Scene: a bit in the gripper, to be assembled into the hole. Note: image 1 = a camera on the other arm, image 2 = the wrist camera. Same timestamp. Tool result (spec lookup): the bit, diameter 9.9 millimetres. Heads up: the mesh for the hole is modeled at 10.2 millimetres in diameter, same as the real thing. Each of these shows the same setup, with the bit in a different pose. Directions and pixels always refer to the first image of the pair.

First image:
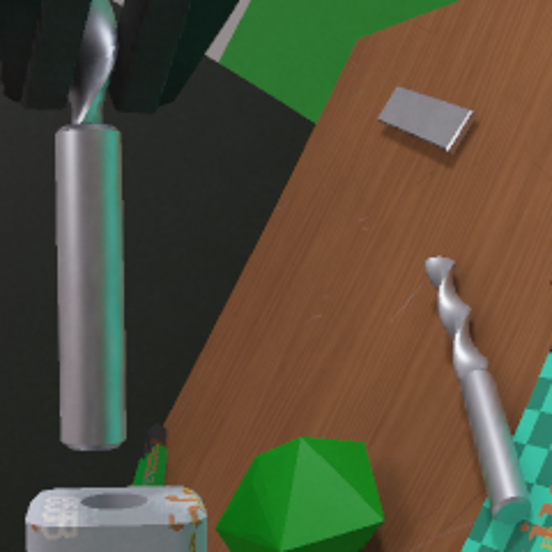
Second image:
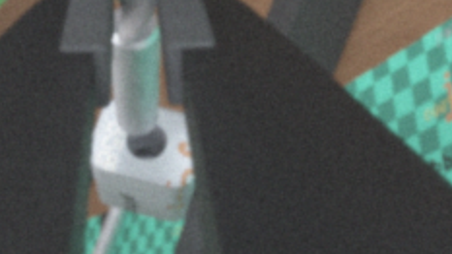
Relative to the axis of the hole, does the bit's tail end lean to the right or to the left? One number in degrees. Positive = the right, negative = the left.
1
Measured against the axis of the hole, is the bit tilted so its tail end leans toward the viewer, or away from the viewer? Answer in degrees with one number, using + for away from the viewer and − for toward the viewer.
0
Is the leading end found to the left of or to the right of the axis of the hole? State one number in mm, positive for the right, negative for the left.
-2.9
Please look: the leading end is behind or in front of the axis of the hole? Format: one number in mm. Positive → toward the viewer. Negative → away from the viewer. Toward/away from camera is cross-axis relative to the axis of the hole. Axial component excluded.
-2.3

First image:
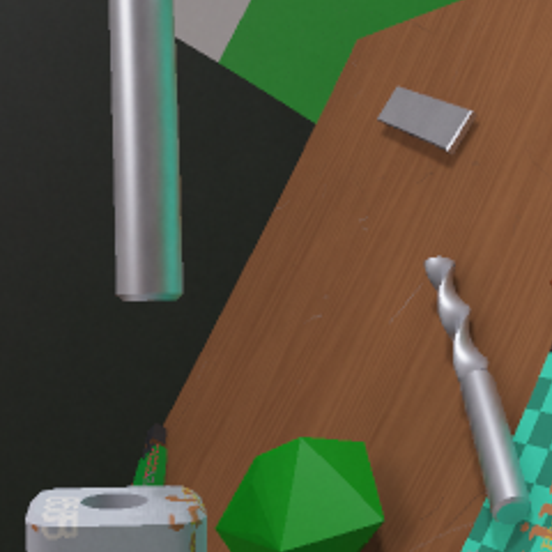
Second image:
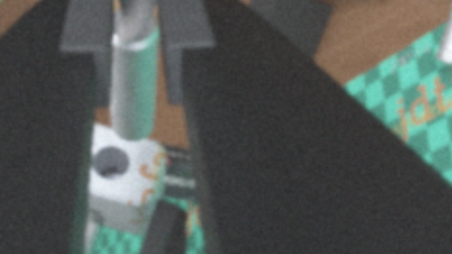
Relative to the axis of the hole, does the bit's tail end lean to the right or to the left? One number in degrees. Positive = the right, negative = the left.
0
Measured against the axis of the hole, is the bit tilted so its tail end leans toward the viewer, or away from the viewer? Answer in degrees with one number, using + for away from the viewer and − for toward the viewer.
2
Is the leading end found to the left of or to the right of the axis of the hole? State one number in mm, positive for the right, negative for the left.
6.0
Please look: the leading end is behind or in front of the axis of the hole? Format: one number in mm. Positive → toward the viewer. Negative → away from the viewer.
-1.8

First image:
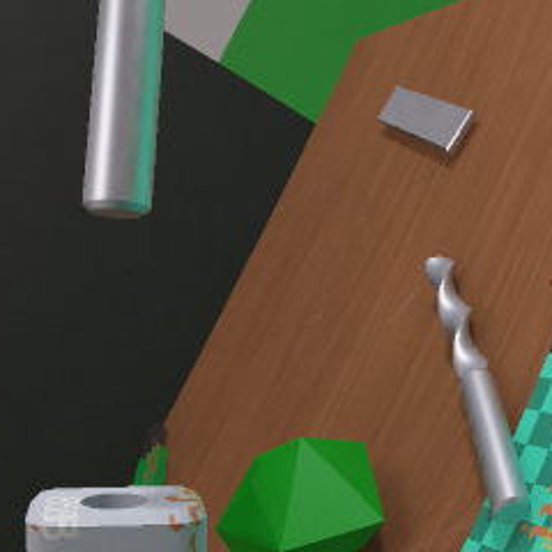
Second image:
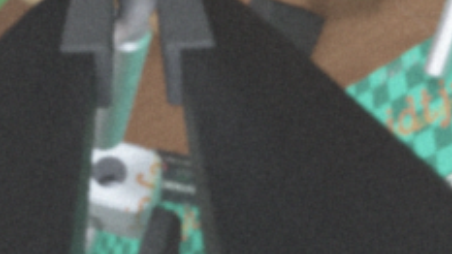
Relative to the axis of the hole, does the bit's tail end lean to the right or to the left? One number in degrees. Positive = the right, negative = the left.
6
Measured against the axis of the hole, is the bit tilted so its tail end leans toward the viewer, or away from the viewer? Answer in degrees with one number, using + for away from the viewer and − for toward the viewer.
7
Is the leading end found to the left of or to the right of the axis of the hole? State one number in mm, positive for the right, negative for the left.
1.4
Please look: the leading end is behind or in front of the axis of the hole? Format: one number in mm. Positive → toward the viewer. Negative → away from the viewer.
3.9

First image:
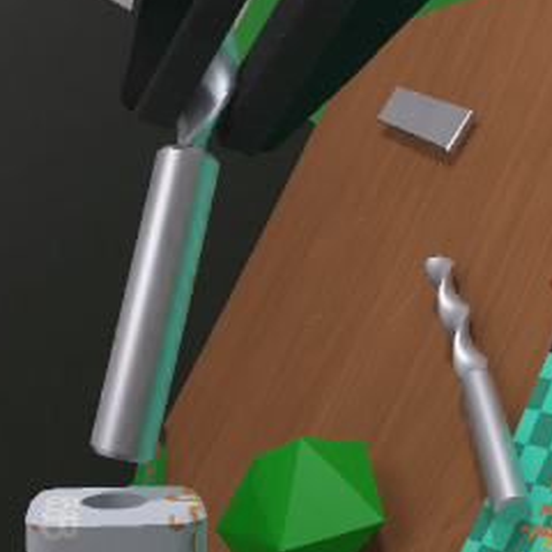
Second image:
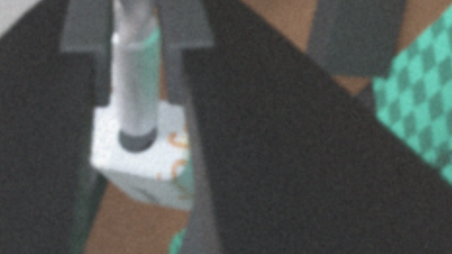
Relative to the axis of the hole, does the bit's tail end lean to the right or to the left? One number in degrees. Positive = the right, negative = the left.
15
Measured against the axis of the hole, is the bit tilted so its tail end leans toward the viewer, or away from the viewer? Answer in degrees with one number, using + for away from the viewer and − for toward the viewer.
6
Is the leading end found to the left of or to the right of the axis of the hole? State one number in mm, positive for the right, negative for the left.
1.1
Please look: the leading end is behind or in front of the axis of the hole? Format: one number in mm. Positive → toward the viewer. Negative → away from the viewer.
-2.4

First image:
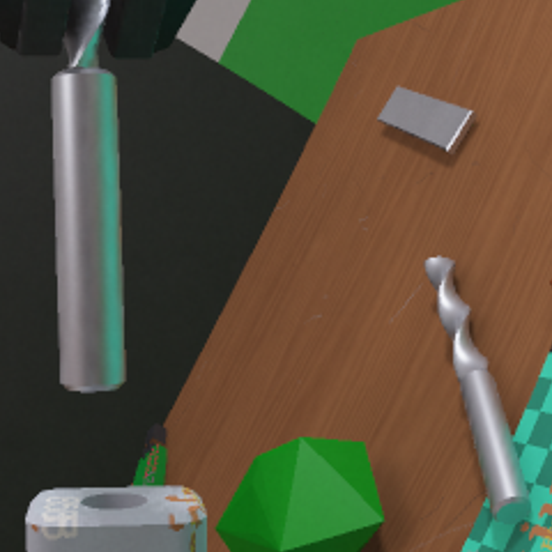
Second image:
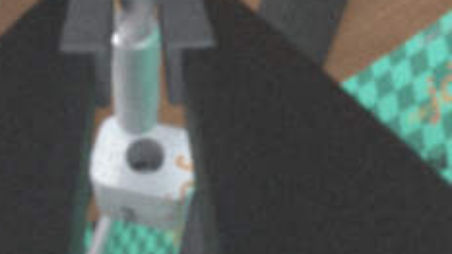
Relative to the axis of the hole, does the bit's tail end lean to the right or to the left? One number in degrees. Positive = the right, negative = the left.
0
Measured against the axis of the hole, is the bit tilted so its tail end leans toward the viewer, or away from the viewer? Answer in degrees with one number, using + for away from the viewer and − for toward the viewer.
0
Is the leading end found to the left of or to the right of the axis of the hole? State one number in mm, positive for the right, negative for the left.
-2.8
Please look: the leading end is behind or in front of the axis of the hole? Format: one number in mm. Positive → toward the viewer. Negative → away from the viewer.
-3.5
